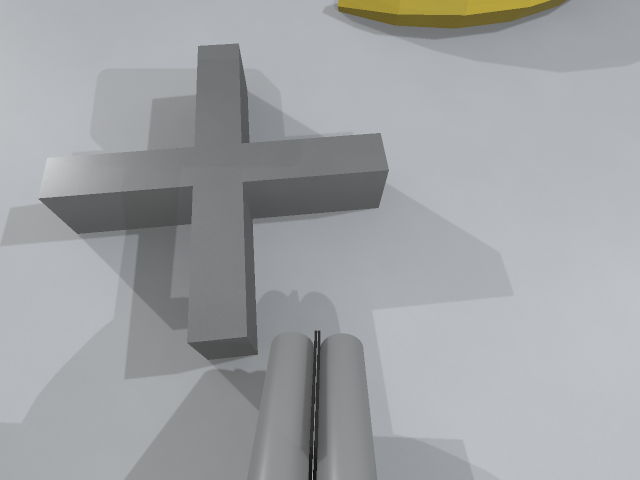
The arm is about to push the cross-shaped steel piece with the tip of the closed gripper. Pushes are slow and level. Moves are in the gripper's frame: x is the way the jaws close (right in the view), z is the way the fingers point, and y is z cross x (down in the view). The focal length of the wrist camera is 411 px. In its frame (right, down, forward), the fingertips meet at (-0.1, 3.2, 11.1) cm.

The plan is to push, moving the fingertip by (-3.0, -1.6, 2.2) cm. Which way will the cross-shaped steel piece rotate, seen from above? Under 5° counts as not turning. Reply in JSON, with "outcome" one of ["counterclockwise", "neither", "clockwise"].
{"outcome": "clockwise"}
